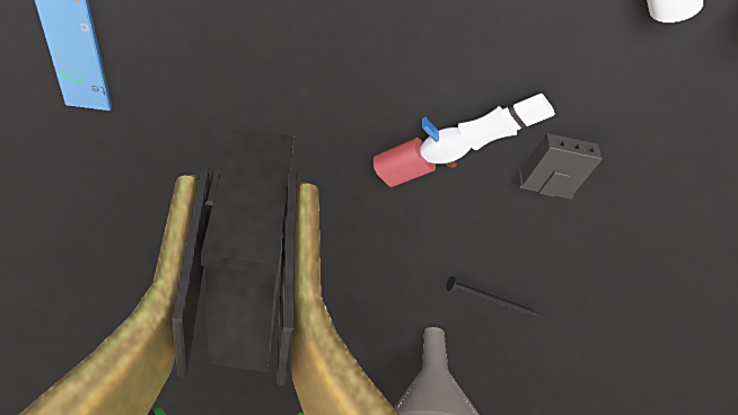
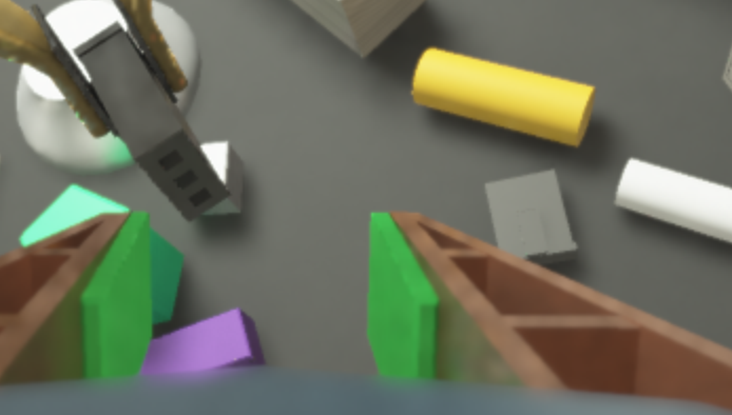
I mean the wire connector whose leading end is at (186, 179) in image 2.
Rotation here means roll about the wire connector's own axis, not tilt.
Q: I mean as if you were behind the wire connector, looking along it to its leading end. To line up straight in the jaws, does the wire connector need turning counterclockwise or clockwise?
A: Counterclockwise

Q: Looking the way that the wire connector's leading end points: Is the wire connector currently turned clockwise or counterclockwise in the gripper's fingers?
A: Clockwise

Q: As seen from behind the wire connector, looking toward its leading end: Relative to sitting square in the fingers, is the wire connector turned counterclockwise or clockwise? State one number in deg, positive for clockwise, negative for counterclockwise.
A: 4
